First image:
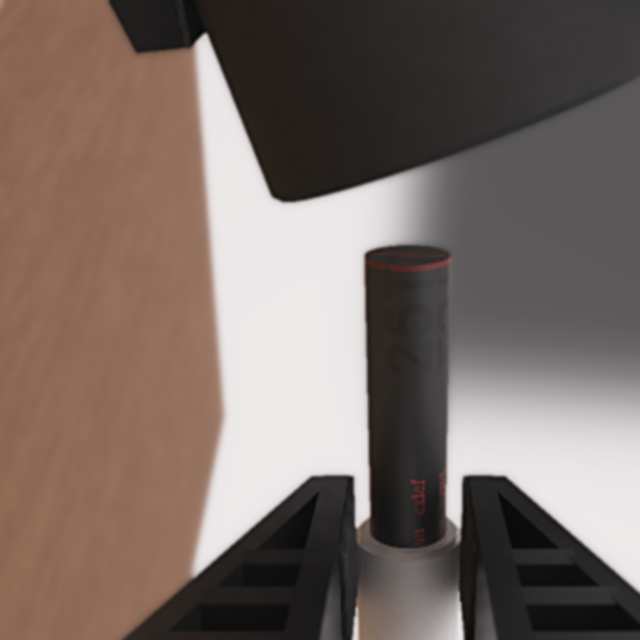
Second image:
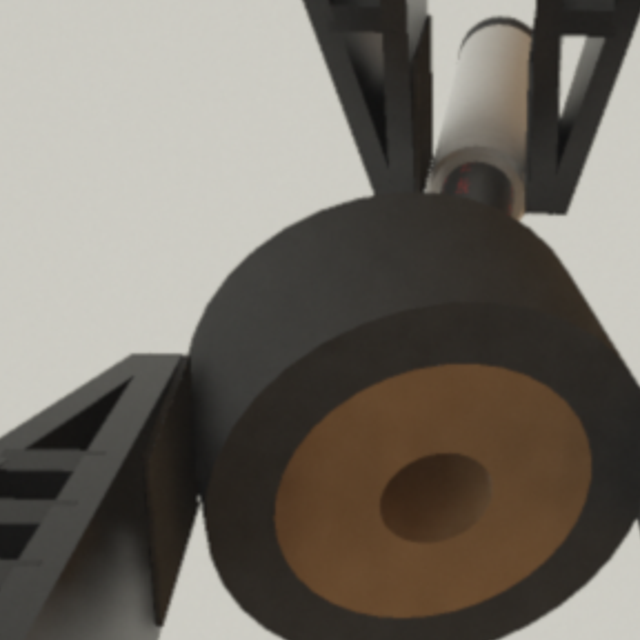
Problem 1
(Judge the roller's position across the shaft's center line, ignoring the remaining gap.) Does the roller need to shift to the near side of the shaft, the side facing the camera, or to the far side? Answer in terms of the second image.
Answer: far

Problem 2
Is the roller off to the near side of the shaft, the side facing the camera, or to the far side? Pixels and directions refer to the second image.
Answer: near

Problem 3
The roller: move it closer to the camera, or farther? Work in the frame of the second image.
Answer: Farther

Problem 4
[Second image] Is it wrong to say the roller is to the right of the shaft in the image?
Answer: Yes

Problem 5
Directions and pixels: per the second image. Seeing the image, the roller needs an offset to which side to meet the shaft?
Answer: The right

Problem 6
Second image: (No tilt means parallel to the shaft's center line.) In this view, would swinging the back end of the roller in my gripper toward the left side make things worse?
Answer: No

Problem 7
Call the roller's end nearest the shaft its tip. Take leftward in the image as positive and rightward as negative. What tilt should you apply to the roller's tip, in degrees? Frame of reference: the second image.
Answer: -19.7°

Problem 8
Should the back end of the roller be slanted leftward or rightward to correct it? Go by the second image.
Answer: It should be slanted leftward.
